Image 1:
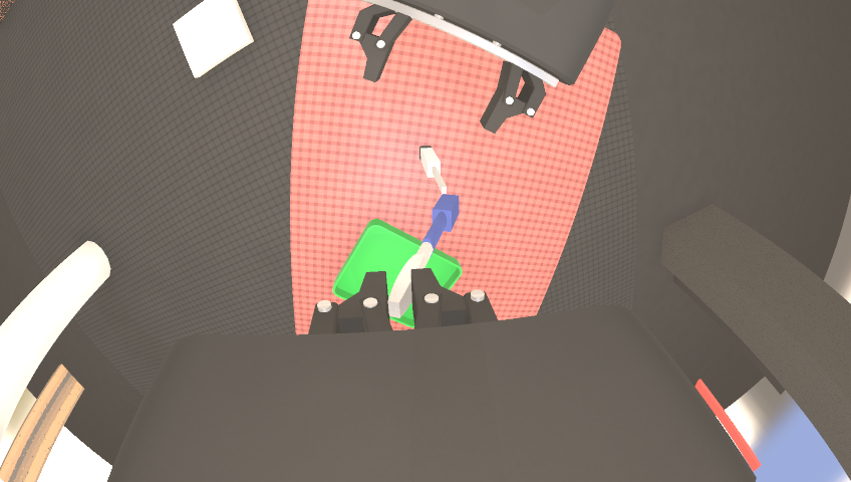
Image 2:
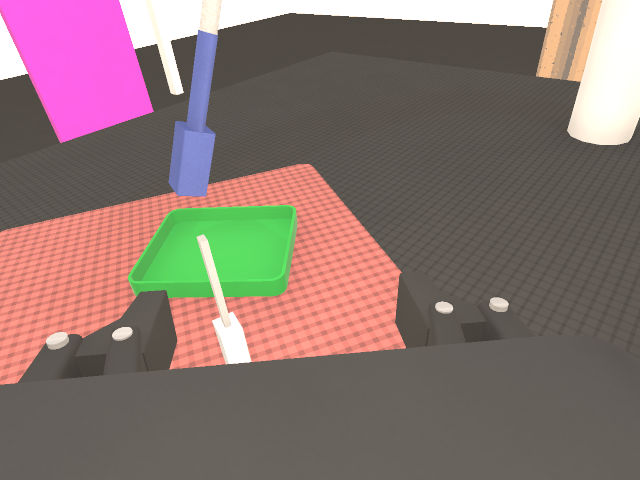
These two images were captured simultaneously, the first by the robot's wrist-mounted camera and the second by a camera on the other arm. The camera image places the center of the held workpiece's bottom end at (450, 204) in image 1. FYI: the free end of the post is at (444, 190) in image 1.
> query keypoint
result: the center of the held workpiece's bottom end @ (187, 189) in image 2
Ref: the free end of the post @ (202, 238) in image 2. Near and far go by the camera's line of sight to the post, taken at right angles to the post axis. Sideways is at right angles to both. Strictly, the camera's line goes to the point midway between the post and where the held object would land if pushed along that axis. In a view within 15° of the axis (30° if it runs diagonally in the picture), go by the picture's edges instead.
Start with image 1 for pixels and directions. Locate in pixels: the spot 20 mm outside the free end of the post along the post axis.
(449, 200)

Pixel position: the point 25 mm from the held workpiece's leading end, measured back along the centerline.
(441, 221)

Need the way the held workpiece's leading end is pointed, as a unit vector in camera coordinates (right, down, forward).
[0.27, -0.46, 0.85]

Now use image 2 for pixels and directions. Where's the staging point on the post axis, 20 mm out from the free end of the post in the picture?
(189, 197)

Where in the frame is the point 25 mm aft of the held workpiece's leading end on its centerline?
(195, 125)

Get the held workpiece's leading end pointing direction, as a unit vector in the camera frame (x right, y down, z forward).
[-0.25, 0.89, 0.39]

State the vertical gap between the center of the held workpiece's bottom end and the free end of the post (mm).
23 mm

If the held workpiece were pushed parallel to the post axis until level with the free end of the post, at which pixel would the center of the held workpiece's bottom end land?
(201, 237)

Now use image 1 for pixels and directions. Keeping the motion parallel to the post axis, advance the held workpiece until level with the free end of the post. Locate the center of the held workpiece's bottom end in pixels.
(444, 192)

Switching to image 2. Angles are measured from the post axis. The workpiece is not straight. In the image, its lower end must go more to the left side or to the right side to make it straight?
right

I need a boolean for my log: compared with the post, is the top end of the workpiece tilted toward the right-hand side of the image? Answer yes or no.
yes

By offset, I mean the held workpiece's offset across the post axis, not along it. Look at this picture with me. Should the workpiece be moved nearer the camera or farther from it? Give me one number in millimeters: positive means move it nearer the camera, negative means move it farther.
+1 mm

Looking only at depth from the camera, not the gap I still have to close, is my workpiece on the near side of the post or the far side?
It's on the far side.

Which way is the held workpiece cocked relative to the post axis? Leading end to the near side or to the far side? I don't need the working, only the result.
near side

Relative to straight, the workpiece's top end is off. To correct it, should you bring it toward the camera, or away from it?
toward

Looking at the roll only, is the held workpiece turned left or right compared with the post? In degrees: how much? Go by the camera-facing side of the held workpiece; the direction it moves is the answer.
right, 1°
